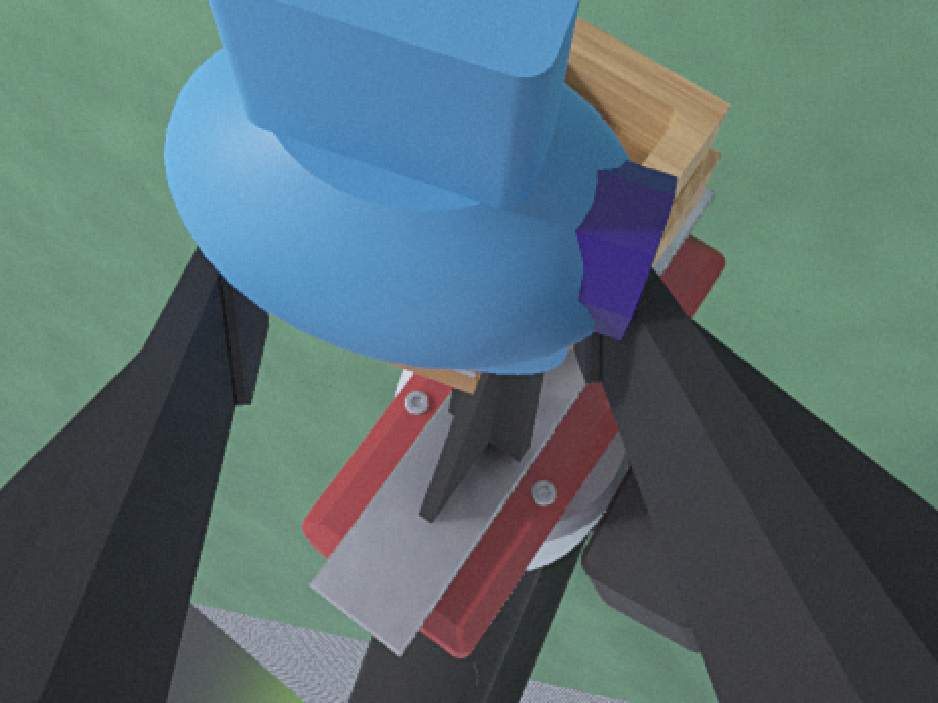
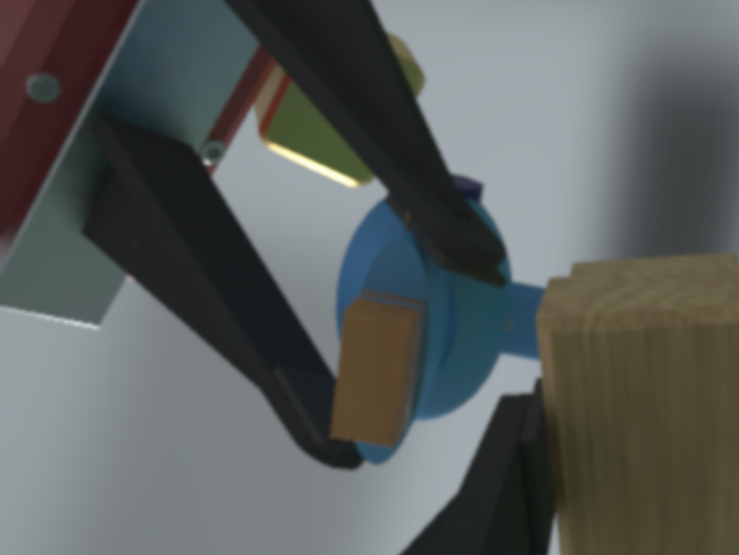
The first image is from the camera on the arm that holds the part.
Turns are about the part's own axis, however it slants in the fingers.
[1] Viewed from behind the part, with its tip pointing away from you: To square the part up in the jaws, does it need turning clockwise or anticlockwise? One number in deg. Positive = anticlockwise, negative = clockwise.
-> 25

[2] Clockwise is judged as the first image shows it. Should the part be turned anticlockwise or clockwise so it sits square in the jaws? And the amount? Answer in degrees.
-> 25° anticlockwise

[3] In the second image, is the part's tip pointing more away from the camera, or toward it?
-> toward

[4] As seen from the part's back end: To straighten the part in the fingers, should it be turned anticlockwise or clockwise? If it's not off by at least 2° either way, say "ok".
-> anticlockwise

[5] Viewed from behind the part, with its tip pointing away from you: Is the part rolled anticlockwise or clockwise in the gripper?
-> clockwise
